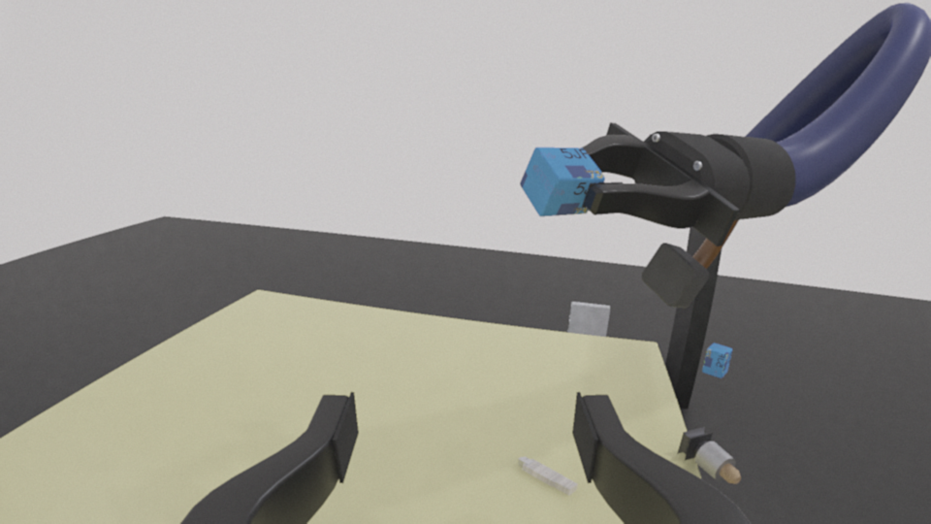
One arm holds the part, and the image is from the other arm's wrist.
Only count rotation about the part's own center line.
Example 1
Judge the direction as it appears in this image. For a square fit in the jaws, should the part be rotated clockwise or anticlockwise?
anticlockwise
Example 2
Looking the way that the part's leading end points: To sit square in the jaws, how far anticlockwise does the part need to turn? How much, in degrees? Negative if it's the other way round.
-12
